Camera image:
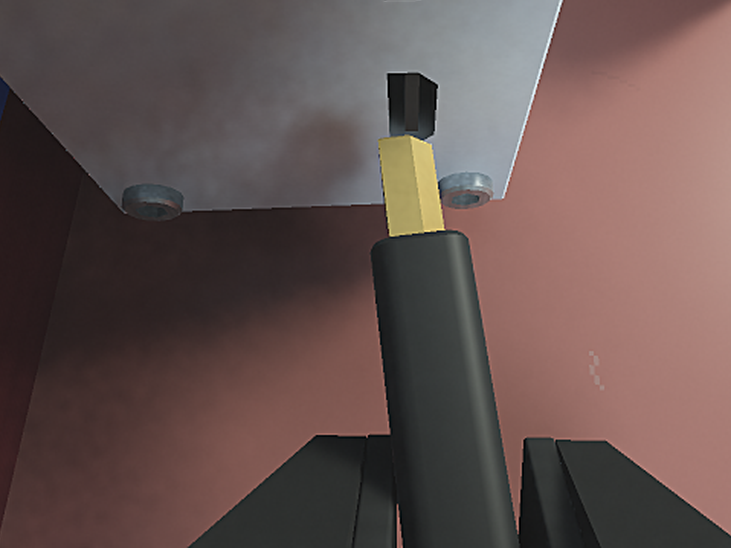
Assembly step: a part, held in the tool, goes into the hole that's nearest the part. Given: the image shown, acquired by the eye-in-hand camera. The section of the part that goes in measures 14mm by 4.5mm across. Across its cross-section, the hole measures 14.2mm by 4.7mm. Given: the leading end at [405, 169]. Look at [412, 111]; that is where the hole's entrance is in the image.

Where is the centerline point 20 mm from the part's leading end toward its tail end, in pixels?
[436, 393]
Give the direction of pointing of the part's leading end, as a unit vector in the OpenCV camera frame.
[-0.13, -0.91, 0.40]
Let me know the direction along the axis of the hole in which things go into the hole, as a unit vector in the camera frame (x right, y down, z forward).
[-0.05, -0.91, 0.41]
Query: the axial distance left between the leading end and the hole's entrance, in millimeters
8
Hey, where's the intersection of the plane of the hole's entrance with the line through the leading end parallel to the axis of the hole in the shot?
[402, 95]
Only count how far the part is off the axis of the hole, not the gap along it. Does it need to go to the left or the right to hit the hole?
right
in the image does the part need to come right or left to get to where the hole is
right
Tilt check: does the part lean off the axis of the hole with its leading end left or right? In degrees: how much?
5 degrees left
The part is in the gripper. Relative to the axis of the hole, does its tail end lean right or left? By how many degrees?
5 degrees right
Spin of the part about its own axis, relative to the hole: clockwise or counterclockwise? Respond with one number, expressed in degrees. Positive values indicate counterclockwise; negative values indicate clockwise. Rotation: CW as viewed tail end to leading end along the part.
1
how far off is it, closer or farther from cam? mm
closer, 3 mm
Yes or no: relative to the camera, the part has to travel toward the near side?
No
